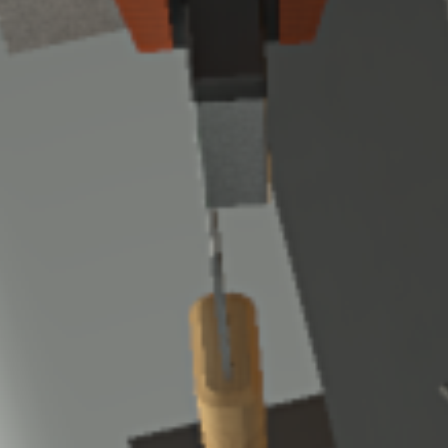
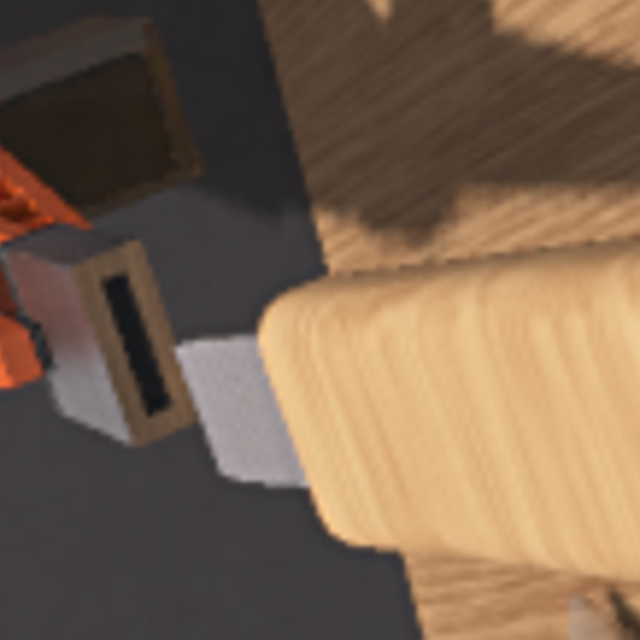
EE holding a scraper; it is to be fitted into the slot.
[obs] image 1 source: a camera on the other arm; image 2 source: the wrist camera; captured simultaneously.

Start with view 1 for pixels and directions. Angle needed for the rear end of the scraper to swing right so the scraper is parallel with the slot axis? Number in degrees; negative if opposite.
0
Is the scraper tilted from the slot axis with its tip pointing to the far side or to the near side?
far side
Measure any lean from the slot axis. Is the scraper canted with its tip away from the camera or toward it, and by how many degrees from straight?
Tip away from the camera, 9°
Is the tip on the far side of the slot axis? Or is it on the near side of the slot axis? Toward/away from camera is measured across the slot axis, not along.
far side
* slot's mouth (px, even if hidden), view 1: [231, 124]
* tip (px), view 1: [210, 211]
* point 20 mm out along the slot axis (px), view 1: [236, 200]
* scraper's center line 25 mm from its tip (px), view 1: [220, 302]
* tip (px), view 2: [201, 409]
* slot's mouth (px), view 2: [137, 344]
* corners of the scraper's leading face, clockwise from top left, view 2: [173, 347], [180, 344], [228, 470], [221, 473]
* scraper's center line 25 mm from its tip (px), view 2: [290, 409]
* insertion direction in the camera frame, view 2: [-0.46, -0.16, 0.87]
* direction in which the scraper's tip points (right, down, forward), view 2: [-0.42, -0.02, 0.91]
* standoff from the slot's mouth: 26.7 mm
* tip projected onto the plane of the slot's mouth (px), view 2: [110, 373]
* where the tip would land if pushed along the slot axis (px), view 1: [200, 112]
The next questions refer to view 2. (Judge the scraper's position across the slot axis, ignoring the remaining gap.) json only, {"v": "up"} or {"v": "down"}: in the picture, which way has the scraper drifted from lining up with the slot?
{"v": "down"}
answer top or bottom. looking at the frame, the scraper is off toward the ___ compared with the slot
bottom
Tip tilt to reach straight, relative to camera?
6° toward the camera.
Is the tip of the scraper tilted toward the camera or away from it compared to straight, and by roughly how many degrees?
Away from the camera, 6°
